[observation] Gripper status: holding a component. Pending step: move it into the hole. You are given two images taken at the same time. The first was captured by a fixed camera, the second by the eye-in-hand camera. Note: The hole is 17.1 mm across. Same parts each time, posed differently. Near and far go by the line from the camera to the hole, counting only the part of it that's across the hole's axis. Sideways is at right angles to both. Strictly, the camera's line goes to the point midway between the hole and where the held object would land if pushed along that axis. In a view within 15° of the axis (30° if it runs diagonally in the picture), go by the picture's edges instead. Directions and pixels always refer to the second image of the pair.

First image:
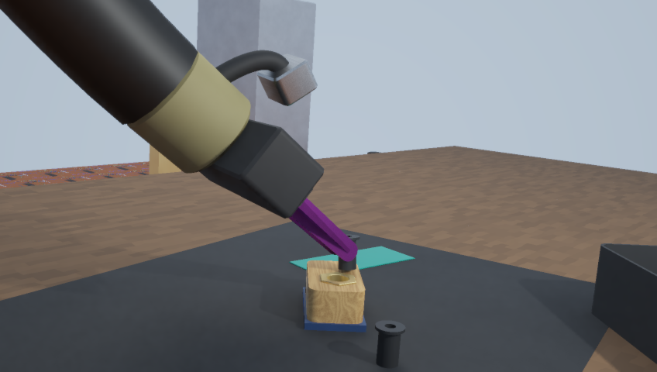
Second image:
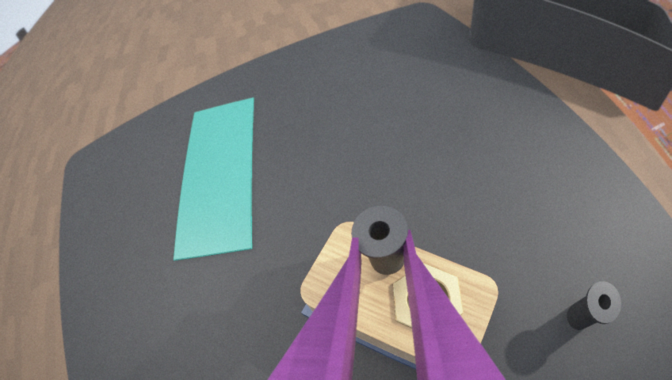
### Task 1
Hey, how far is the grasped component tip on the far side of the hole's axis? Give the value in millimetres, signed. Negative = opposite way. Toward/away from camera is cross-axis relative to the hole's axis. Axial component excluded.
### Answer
14.2
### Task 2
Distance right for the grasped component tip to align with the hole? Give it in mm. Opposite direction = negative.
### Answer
19.1

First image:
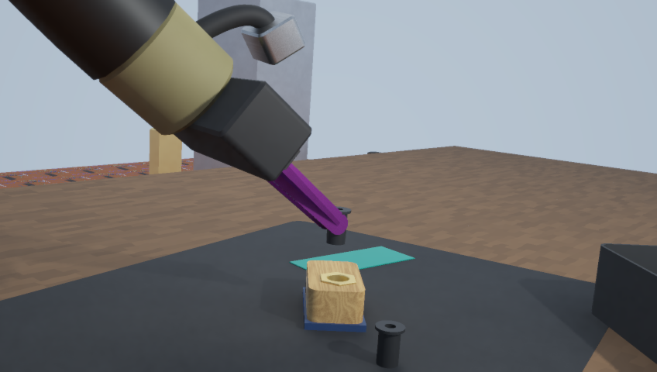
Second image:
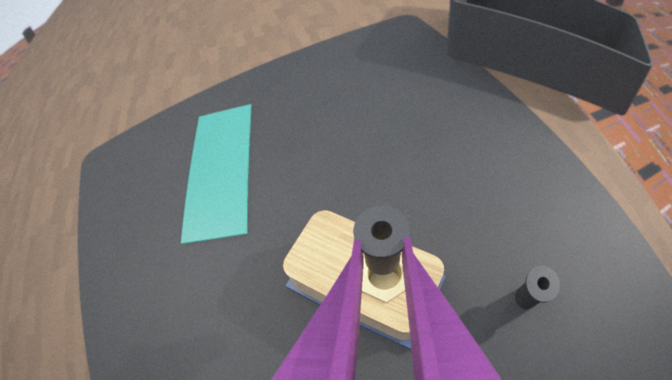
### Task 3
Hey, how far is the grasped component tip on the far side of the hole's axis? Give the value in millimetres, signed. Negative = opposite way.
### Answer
-3.9
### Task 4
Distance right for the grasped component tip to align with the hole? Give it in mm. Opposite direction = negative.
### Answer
0.7
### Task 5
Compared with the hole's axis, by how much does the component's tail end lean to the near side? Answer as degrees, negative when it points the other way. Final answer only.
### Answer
-0.3

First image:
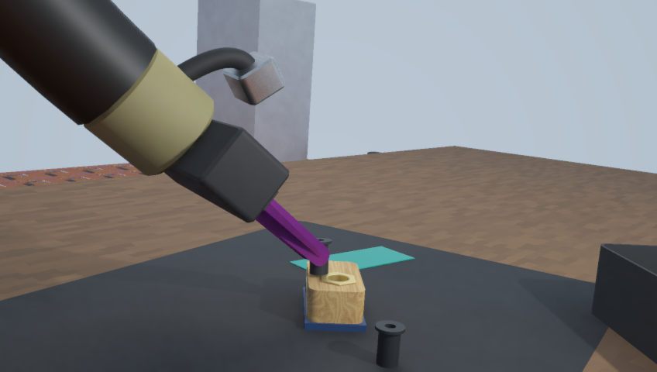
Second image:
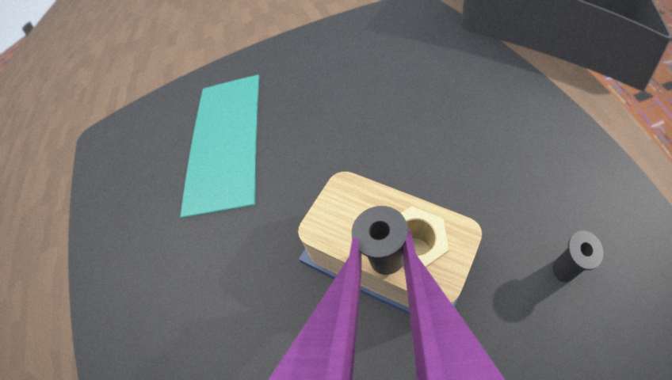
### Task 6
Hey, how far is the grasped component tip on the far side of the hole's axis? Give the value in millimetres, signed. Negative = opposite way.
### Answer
-11.6
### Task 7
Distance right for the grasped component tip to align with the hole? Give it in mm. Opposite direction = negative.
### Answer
11.4

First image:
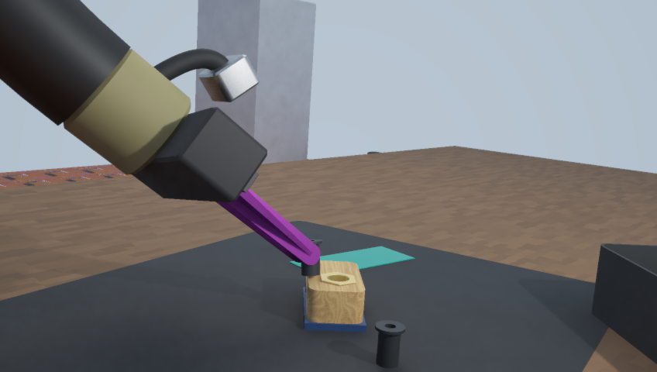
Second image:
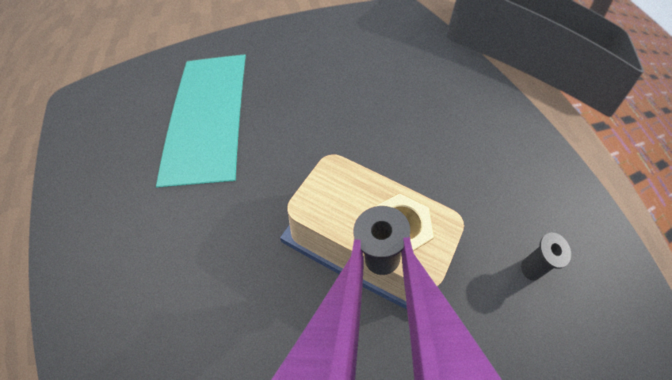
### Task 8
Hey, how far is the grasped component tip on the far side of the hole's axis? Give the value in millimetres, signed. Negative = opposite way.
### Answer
-21.2
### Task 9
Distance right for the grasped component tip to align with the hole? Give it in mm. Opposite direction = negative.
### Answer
1.7

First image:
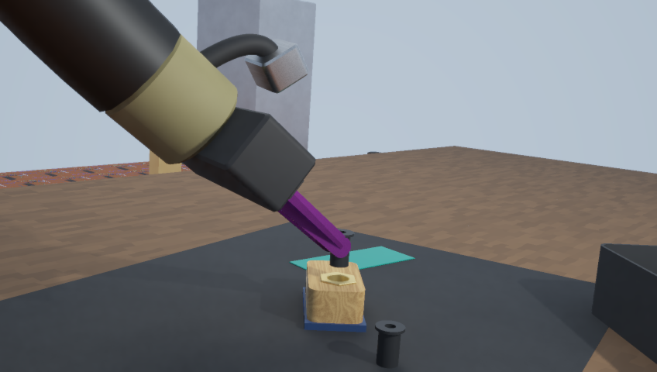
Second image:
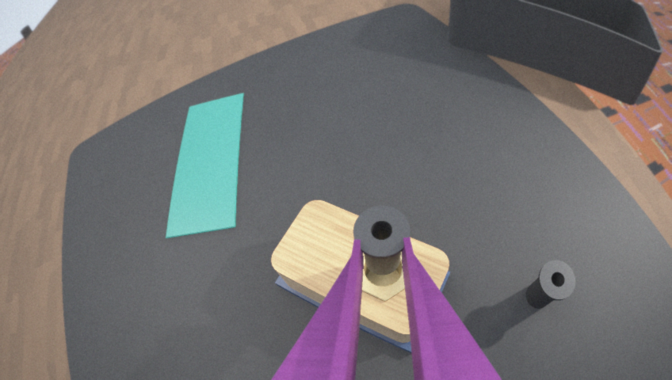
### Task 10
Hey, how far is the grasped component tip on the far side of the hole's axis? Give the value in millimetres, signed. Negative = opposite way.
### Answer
0.0
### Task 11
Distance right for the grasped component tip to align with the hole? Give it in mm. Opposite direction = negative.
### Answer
0.0
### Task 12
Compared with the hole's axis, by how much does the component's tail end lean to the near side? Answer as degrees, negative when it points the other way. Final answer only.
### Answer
0.0
